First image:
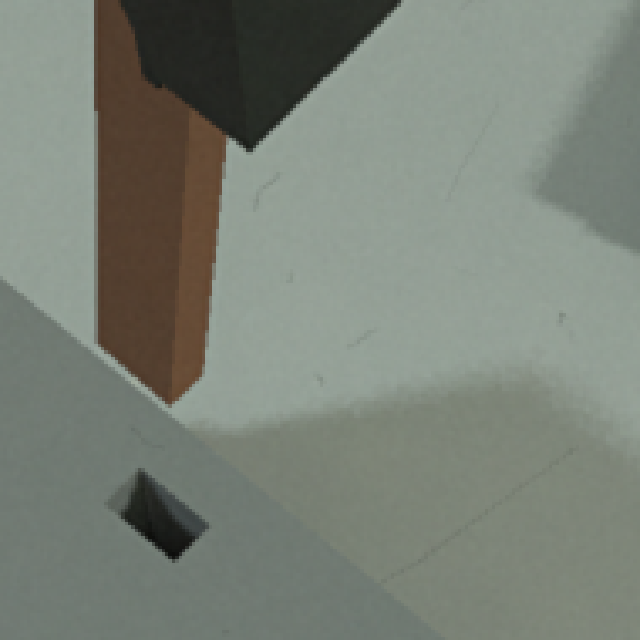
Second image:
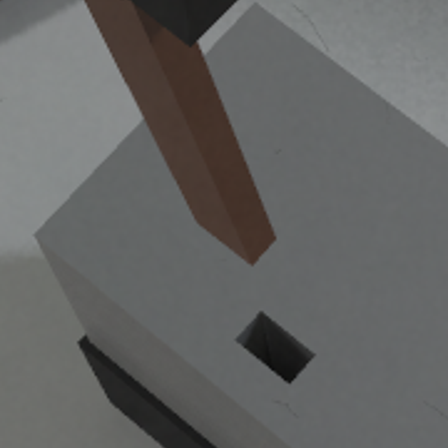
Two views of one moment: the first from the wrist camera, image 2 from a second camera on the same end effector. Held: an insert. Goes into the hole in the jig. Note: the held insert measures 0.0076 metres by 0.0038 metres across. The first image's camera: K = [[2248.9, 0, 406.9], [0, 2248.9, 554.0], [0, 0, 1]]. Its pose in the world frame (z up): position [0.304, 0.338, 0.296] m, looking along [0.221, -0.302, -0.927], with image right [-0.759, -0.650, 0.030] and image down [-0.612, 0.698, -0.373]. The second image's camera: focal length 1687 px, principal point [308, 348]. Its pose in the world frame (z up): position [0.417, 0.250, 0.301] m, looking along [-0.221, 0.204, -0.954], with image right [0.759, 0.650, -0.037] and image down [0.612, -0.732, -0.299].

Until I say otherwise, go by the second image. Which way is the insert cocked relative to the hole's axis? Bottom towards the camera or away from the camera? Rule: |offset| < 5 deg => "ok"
ok
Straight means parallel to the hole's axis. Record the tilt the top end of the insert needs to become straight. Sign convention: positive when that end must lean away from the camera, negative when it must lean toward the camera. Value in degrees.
-2°
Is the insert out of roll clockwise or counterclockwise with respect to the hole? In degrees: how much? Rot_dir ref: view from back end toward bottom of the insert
0 deg
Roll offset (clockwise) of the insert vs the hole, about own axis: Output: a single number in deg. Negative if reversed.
0
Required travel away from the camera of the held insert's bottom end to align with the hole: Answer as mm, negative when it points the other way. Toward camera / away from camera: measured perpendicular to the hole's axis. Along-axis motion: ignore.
-2
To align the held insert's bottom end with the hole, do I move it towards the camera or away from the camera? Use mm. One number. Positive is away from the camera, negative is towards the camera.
-2
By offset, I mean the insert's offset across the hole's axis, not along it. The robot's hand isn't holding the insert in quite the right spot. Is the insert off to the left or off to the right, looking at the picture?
It's off to the left.
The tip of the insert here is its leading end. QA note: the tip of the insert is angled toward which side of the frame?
Right
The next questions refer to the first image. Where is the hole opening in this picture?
[157, 514]
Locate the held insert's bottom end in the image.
[149, 360]
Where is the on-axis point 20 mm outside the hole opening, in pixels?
[139, 420]
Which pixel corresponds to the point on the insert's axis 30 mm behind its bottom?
[159, 158]
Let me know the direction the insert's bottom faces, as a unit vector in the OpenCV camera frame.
[-0.13, 0.35, 0.93]
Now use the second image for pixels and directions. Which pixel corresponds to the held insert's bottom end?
[236, 231]
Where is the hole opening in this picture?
[275, 347]
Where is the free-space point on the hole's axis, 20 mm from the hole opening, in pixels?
[264, 292]
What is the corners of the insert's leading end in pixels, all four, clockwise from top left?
[221, 196], [276, 239], [252, 266], [196, 223]
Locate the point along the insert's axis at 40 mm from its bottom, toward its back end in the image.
[149, 38]
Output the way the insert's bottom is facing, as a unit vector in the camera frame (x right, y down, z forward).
[0.13, 0.32, 0.94]
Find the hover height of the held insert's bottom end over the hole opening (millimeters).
34 mm
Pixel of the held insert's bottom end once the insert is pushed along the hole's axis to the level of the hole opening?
[258, 334]
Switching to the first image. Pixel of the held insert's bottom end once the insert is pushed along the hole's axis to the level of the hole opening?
[178, 531]
